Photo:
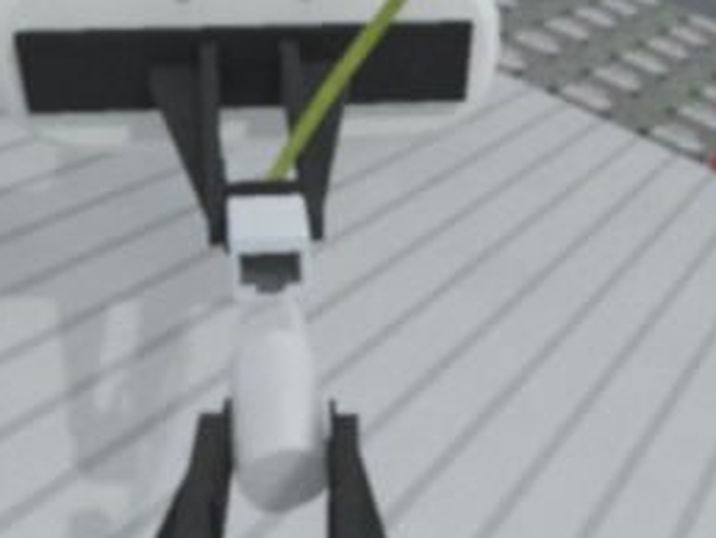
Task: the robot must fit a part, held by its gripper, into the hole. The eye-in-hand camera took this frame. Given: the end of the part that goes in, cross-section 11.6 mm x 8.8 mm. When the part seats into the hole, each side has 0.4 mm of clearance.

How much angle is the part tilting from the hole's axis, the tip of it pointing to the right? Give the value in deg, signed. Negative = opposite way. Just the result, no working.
0
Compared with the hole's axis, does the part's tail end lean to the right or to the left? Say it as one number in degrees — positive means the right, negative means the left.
0
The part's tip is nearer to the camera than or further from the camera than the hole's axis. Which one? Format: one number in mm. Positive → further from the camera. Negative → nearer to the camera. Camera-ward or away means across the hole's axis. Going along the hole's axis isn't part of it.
-2
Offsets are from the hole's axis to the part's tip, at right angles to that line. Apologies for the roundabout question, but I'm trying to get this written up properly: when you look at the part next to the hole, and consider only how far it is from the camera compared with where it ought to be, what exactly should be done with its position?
Move it farther from the camera
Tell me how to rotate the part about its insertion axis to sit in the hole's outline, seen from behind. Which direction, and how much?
Clockwise, 27 degrees
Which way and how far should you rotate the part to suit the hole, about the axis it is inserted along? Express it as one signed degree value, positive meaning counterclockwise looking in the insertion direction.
-27°
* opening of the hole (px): [270, 268]
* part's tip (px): [267, 315]
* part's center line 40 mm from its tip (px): [281, 460]
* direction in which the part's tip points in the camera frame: [-0.10, -0.65, 0.75]
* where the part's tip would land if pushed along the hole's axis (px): [262, 259]
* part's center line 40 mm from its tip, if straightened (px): [281, 460]
